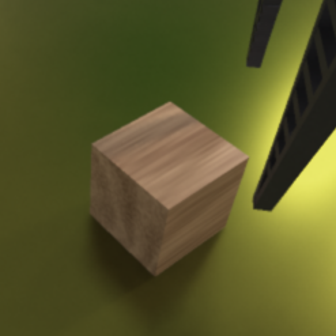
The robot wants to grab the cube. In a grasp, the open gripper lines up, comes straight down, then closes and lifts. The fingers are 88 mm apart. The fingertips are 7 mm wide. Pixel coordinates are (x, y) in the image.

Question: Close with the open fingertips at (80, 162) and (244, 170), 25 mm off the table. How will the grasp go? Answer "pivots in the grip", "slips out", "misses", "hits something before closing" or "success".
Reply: slips out
